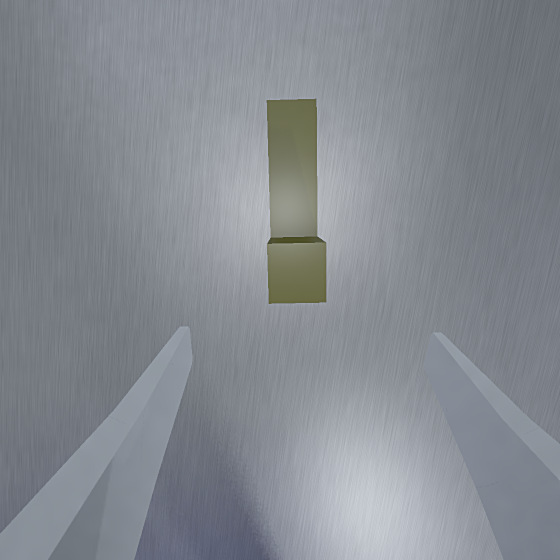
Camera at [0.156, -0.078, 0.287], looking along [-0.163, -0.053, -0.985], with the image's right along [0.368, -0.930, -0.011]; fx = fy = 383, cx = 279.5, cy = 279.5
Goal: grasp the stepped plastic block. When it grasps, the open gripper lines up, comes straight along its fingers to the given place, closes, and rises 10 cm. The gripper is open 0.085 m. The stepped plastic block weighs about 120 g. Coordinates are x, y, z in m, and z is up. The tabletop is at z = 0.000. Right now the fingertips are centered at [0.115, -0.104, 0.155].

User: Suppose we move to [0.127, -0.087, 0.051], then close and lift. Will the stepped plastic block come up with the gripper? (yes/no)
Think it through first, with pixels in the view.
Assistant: Open fingertips: [210, 260] and [347, 263]
Their height above the table: 0.051 m
Way in: clear.
The fingers overlap it by 0.025 m from their tips.
Width at the pads: 0.034 m
Once gripped, the pads press on it head-on.
Weight: about 120 g
Center of mass: [294, 229]
The pads can hold that.
Answer: yes

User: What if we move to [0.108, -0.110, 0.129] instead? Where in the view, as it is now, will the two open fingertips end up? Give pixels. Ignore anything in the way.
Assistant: [212, 342] and [409, 347]

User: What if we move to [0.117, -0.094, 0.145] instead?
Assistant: [174, 322] and [395, 327]

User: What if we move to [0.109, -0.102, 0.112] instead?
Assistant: [203, 322] and [382, 327]
